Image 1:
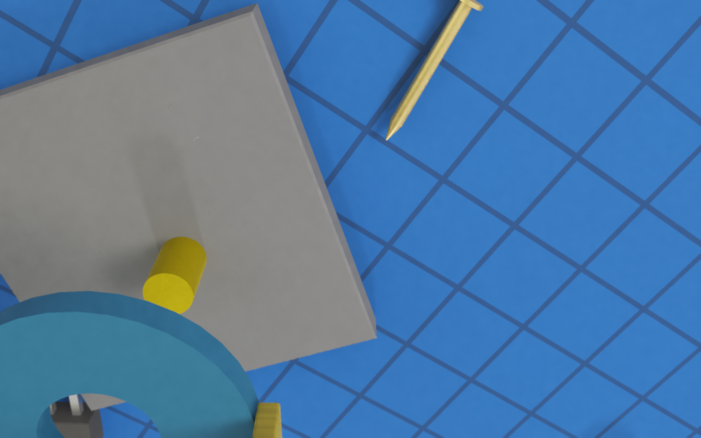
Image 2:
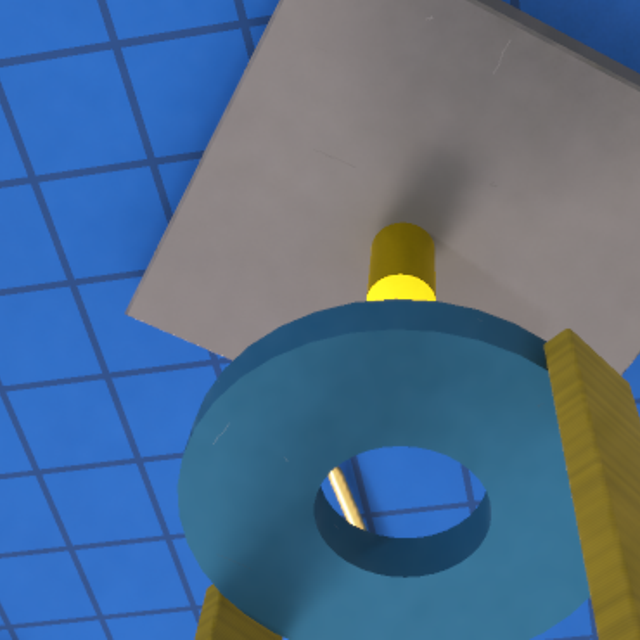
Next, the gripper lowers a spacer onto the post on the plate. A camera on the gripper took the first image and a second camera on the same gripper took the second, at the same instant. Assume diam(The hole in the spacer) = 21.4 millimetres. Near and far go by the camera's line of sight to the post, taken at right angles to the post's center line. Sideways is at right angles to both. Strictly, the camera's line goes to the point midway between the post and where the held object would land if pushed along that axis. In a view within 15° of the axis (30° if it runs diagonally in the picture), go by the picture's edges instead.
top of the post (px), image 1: [168, 294]
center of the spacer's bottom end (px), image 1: [110, 415]
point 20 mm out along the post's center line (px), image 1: [145, 350]
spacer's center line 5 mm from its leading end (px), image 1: [101, 436]
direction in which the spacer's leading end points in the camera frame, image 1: [0.00, -0.47, 0.88]
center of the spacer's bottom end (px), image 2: [403, 476]
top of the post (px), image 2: [401, 304]
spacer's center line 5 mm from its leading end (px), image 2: [402, 507]
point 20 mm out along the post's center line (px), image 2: [398, 385]
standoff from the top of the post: 38.3 mm
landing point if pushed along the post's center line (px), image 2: [407, 299]
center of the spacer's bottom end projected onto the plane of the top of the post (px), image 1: [161, 294]
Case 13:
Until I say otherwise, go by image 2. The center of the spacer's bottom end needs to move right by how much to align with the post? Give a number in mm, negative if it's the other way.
-1.1
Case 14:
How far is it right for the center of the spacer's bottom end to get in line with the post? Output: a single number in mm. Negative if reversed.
-1.1
